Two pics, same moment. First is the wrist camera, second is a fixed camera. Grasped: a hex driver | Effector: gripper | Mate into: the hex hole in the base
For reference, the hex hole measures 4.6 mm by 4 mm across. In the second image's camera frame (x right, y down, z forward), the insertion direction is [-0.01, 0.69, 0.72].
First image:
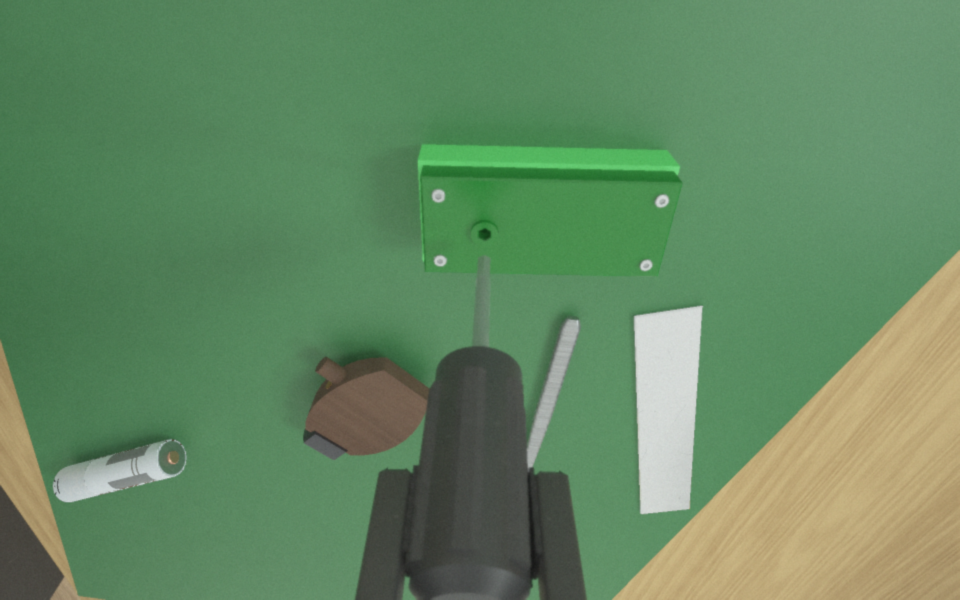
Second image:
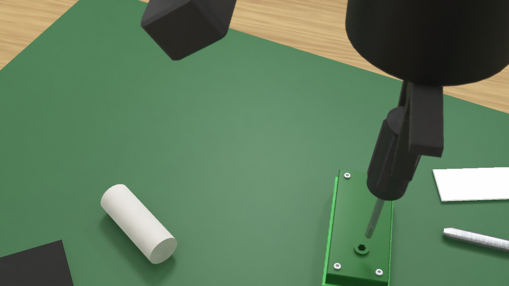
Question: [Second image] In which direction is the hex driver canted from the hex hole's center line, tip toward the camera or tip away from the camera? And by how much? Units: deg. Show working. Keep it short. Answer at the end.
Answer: Tip at (368,236)
50 mm back along its center line: (388,179)
If it were straight, that would be at (380,176)
The difference has a component of 1.3 px toward the camera
At about 1.46 px/mm, that's 1.3 / 1.46 = 0.9 mm
Its back end leans asin(0.9 / 50) = 1° that way, so its tip points away from the camera
So: 1 deg away

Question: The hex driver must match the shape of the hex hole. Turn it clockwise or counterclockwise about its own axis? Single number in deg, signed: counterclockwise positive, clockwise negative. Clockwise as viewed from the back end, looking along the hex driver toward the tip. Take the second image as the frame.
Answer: 0

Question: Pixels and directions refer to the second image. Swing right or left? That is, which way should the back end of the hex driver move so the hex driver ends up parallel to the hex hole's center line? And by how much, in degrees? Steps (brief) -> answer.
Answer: Tip at (368,236)
50 mm back along its center line: (388,179)
If it were straight, that would be at (380,176)
The difference has a component of 8.2 px right
At about 2.01 px/mm, that's 8.2 / 2.01 = 4.1 mm
Its back end leans asin(4.1 / 50) = 5° that way, so its tip points left
So: 5 deg left
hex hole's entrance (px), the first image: (484,234)
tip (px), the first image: (484,260)
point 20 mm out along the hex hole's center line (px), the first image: (484,269)
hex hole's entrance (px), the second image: (361,247)
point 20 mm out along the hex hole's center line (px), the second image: (366,226)
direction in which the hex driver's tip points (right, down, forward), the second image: [-0.08, 0.66, 0.74]
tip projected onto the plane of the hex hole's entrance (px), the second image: (365,248)
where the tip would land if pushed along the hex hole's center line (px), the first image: (484,241)
